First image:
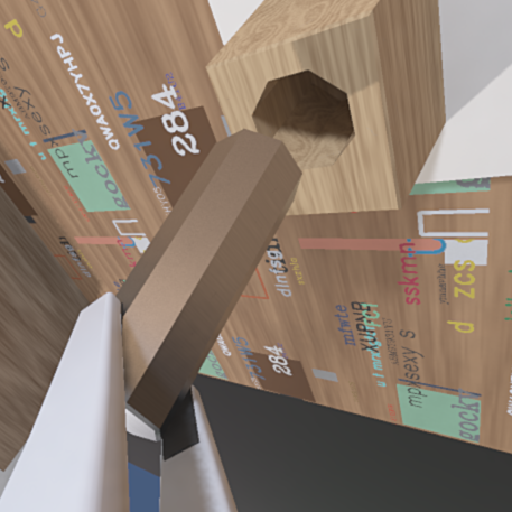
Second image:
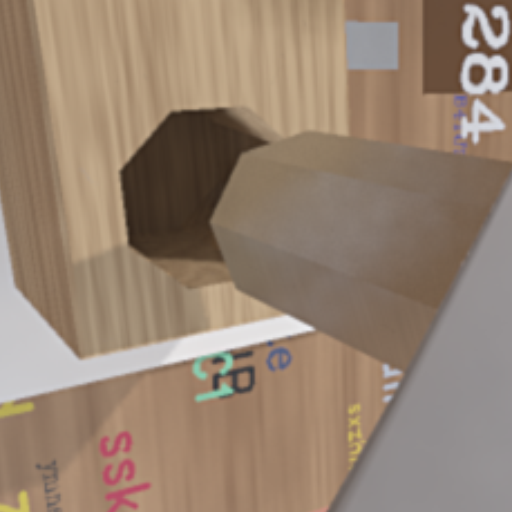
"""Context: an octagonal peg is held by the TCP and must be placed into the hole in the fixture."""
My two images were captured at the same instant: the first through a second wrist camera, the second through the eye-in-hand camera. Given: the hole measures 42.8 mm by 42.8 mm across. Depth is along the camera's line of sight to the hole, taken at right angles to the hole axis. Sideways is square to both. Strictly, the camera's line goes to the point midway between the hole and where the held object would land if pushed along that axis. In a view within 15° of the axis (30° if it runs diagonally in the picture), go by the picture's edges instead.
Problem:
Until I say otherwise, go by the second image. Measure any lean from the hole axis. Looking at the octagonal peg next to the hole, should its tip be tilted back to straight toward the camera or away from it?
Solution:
Its tip should be tilted back toward the camera.
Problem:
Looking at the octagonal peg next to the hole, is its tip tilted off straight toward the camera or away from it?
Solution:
Its tip is tilted off away from the camera.
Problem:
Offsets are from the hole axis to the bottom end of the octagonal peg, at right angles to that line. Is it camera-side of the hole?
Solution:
No.
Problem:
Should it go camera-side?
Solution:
Yes.
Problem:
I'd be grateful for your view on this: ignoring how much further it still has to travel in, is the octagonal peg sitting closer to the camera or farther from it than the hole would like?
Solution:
farther
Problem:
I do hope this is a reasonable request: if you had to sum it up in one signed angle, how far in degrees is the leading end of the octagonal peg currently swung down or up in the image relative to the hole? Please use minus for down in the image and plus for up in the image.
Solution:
-3°
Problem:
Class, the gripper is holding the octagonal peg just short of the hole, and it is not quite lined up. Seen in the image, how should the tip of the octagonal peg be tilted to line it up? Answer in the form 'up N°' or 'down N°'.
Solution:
up 3°
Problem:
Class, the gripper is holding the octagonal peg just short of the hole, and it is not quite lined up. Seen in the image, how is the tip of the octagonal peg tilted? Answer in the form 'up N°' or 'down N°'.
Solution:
down 3°
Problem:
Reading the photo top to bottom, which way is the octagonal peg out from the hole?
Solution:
Toward the top
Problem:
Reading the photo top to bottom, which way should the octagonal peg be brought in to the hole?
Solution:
Toward the bottom
